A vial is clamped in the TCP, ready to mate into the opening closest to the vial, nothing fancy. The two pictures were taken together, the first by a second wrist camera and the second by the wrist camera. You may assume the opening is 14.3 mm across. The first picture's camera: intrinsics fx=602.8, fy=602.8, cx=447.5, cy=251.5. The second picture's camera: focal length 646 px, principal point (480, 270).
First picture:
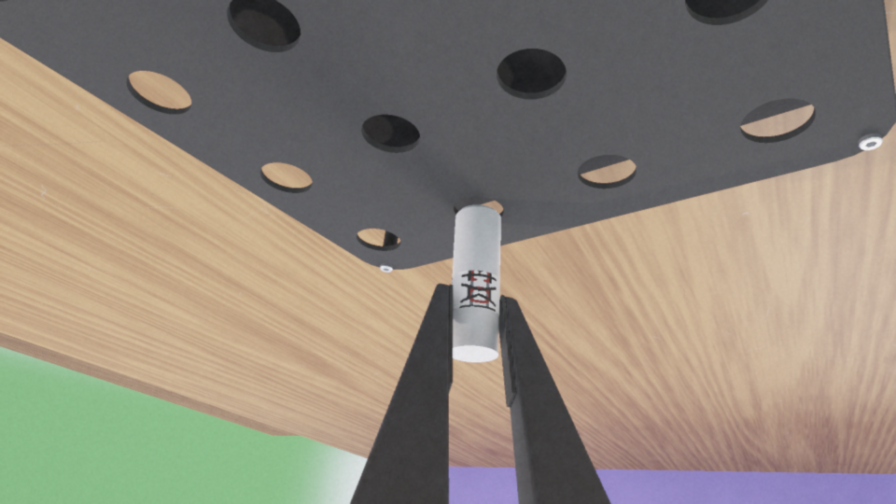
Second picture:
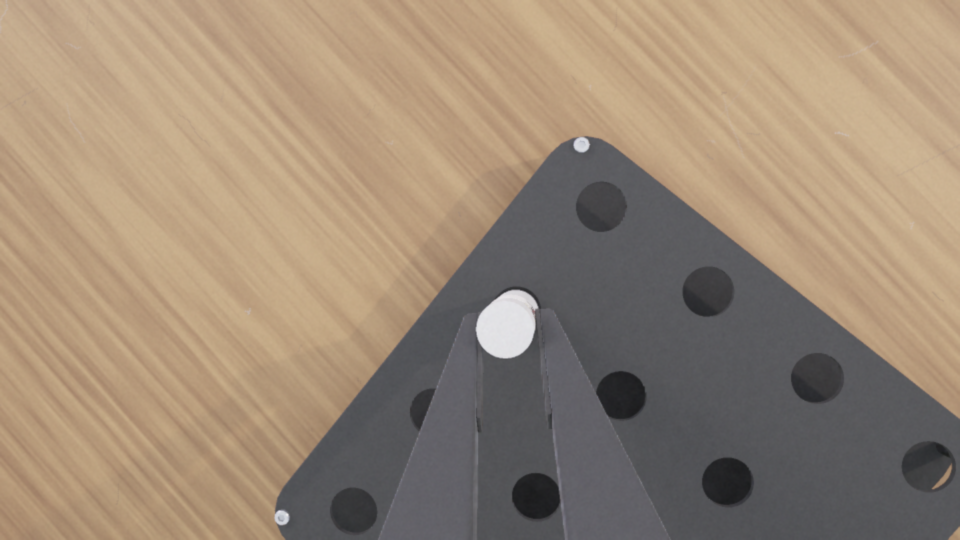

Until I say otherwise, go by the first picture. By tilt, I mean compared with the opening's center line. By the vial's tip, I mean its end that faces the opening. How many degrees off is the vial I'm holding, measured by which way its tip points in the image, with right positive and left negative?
-2°
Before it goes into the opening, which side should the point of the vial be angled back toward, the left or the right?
It should be angled back toward the right.
